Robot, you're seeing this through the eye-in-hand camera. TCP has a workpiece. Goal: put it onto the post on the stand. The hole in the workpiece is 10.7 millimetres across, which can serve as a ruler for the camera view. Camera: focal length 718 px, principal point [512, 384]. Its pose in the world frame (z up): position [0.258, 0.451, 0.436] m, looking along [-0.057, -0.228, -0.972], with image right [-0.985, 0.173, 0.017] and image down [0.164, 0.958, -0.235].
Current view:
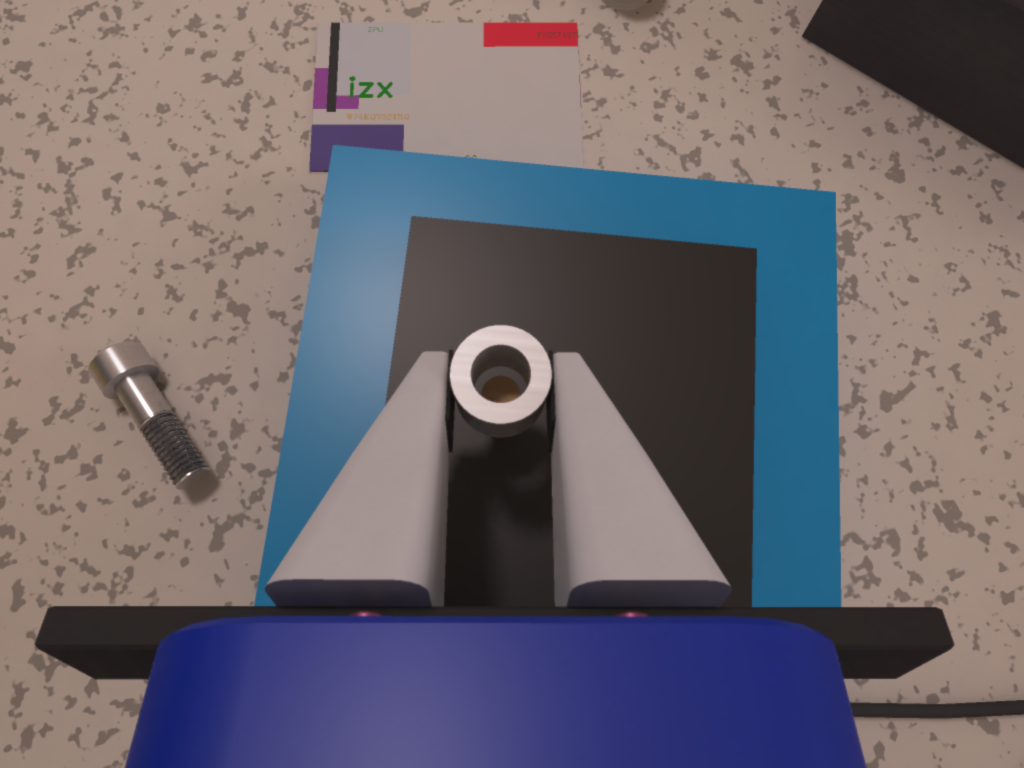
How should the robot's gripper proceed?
It's lined up and straight, so push it straight on.
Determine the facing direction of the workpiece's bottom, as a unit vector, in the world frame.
[0.00, 0.00, -1.00]
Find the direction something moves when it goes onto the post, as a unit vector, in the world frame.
[0.00, 0.00, -1.00]
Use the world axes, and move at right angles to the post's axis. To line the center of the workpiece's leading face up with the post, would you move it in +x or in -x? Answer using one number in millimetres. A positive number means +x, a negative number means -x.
0
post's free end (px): [500, 394]
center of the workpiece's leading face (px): [500, 392]
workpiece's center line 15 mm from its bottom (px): [500, 373]
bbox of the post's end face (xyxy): [481, 375, 520, 413]
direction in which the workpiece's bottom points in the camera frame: [-0.02, 0.23, 0.97]
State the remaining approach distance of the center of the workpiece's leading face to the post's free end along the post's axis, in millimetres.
Can't tell exactly from nearly end-on: probably 0 to 13 mm. A side view would help.
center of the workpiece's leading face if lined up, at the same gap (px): [500, 394]
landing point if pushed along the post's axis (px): [500, 392]
